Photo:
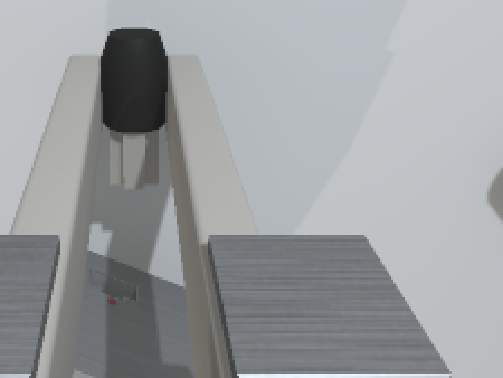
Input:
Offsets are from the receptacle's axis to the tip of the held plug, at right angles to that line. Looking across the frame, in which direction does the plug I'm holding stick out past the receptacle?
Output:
To the left.

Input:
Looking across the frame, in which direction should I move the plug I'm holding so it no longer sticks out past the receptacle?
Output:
To the right.

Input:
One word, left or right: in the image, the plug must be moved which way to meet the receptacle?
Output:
right

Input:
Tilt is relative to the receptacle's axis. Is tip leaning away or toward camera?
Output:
away

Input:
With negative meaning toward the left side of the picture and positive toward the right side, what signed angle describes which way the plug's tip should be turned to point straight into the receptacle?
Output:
-20°
